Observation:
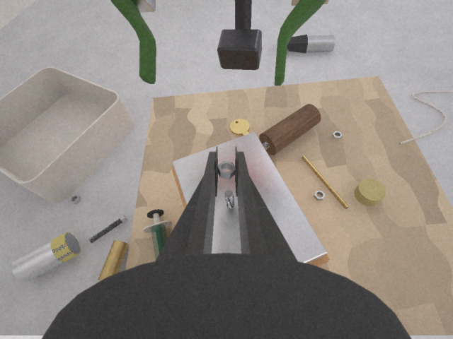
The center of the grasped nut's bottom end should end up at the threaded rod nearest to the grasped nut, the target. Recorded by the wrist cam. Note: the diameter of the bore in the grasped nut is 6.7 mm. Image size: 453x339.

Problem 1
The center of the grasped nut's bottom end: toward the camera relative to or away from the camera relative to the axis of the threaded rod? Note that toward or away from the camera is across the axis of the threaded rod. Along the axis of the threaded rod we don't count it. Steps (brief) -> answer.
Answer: Leading end at (226, 172), threaded rod at (228, 193)
Gap along the axis ≈ 20.5 mm
Pushed straight on, it lands at (228, 188)
Its miss has a component of 5.3 px away from the camera
Scale that way ≈ 1.35 px/mm
Offset = 5.3 / 1.35 = 3.9 mm
=> Away
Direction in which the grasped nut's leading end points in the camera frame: [-0.08, 0.65, 0.75]
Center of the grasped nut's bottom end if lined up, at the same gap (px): (226, 178)
